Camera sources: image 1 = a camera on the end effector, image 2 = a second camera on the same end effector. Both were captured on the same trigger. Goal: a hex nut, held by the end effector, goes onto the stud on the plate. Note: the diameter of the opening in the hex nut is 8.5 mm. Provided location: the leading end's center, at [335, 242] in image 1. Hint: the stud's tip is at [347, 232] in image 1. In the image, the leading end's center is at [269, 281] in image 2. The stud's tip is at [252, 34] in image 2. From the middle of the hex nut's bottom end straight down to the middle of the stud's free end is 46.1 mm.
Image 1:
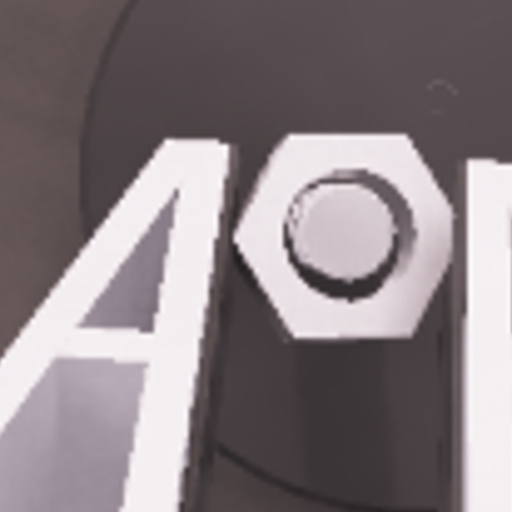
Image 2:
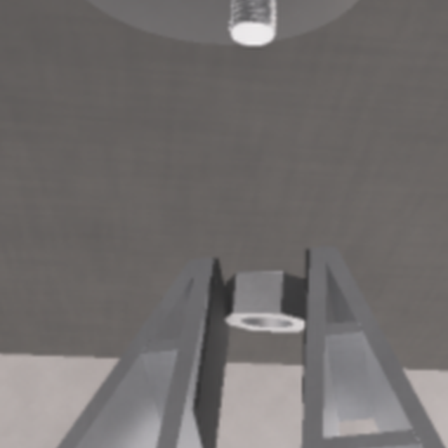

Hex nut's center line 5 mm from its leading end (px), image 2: [267, 311]
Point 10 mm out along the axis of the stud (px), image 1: [355, 234]
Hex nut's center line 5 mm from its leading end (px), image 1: [346, 236]
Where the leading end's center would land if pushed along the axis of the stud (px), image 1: [299, 229]

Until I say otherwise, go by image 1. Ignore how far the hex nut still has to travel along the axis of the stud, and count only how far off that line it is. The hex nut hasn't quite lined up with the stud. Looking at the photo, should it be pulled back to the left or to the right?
It should be pulled back to the right.

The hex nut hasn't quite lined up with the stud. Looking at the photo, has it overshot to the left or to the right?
It has overshot to the left.
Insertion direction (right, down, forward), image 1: [-0.14, 0.02, 0.99]
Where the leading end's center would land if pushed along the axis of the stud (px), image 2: [274, 32]
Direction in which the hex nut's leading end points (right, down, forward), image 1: [-0.22, 0.11, 0.97]

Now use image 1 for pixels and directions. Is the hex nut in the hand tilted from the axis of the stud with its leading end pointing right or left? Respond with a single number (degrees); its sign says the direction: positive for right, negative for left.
-4

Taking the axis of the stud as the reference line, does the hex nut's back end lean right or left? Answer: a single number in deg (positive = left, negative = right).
-4
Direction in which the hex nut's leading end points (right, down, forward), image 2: [0.05, -0.96, 0.27]

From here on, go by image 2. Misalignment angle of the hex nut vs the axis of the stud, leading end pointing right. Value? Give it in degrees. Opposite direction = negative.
3

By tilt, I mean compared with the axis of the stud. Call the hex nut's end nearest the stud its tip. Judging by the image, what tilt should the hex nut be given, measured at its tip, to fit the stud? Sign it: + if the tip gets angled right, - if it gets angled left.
-3°
